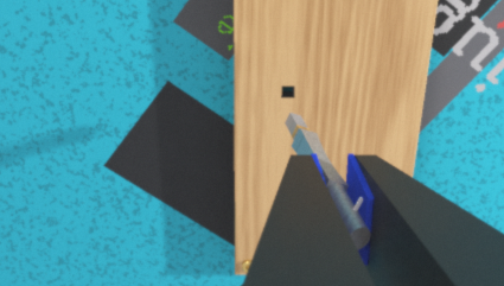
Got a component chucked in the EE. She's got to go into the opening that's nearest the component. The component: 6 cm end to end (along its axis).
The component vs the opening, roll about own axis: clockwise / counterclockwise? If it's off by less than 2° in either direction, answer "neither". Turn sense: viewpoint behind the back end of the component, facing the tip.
Clockwise
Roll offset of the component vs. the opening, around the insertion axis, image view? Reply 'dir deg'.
cw 23.3
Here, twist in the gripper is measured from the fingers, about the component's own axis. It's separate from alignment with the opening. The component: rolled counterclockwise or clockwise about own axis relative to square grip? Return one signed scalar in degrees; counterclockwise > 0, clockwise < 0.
-23.4
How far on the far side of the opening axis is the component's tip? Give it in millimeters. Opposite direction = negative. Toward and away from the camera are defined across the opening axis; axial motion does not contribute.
1.2
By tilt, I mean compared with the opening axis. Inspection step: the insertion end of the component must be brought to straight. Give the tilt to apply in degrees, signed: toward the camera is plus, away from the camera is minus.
-2.3°
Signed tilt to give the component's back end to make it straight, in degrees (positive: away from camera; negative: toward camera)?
-2.3°
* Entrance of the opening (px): (288, 92)
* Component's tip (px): (292, 119)
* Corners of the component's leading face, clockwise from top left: (289, 112), (300, 115), (295, 126), (284, 122)
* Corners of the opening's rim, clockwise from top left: (282, 86), (294, 86), (294, 97), (281, 97)
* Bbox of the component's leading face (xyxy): [284, 112, 300, 126]
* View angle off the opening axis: 23.8°
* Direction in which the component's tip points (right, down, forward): [-0.14, -0.39, 0.91]
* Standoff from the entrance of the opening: 18.9 mm
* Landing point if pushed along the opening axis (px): (287, 95)
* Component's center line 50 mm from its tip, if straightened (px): (312, 213)
